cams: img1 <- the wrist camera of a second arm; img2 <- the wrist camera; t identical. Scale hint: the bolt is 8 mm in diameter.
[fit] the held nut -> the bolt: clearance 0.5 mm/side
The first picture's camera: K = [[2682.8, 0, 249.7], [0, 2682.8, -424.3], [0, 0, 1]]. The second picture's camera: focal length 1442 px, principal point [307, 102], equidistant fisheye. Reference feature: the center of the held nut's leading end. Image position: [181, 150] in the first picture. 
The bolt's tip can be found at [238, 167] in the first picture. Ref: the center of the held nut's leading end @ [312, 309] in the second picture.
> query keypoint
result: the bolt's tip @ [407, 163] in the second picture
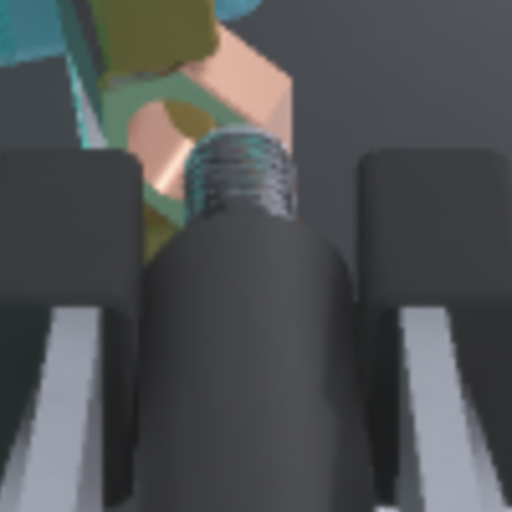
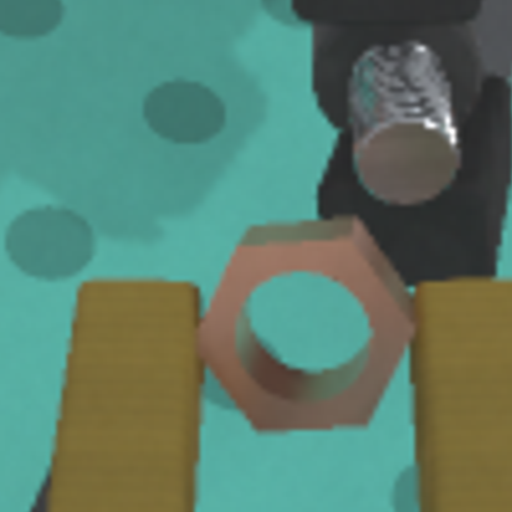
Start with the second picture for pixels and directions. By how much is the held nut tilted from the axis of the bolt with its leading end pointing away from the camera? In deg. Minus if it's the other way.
+23
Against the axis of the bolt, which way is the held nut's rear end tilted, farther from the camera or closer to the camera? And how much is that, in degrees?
23 degrees closer
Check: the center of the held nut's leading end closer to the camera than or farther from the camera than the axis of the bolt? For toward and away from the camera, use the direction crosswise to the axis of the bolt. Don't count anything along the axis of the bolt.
farther
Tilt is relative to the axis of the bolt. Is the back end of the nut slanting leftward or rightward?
It slants leftward.
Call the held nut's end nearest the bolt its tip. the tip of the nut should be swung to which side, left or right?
left
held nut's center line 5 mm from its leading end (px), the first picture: [205, 115]
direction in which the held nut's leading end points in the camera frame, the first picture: [-0.35, 0.36, -0.86]
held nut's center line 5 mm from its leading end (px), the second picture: [305, 330]
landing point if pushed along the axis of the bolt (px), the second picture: [311, 215]
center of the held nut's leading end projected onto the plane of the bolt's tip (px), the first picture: [184, 253]
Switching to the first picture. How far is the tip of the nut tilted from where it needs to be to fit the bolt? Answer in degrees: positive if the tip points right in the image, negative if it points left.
-23°
